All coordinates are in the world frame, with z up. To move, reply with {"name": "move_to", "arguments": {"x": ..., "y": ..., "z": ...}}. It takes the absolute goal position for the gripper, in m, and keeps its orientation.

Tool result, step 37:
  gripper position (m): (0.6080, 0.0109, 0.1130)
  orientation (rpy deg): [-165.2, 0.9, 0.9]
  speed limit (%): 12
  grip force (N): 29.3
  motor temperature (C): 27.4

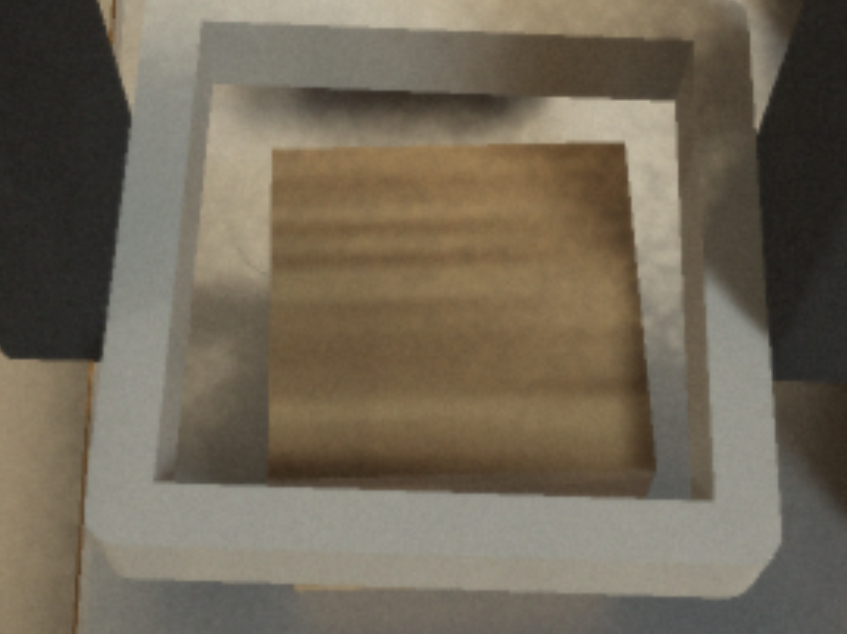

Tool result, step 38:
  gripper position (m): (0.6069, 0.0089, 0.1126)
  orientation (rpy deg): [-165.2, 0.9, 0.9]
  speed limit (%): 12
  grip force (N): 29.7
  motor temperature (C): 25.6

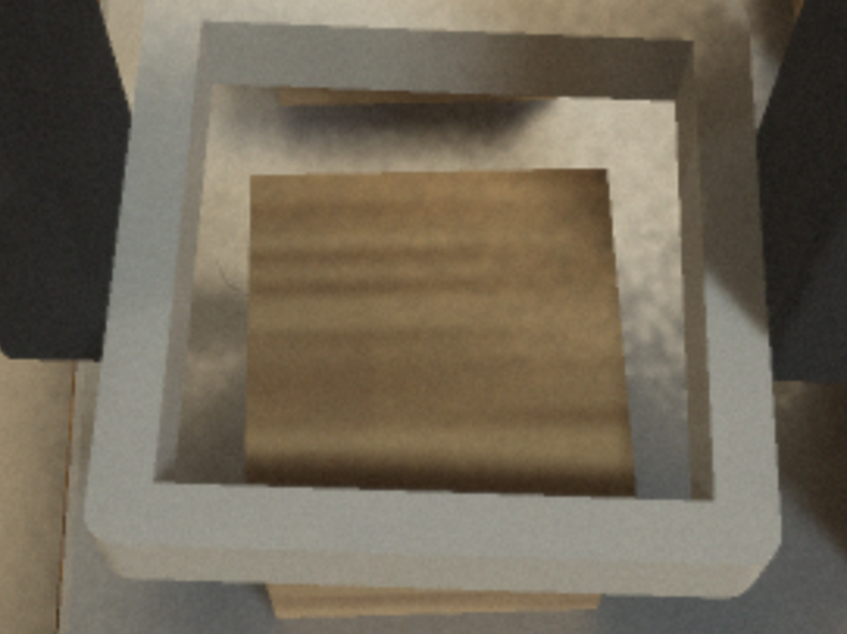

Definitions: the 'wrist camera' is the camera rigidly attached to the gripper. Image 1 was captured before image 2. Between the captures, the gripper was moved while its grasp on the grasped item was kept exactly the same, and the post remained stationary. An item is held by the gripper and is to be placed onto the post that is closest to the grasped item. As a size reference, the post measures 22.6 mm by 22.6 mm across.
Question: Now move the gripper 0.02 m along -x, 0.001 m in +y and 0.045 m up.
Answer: {"name": "move_to", "arguments": {"x": 0.5869, "y": 0.0099, "z": 0.1576}}
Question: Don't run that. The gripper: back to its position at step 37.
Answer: {"name": "move_to", "arguments": {"x": 0.6080, "y": 0.0109, "z": 0.1130}}
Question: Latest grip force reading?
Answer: 29.7 N
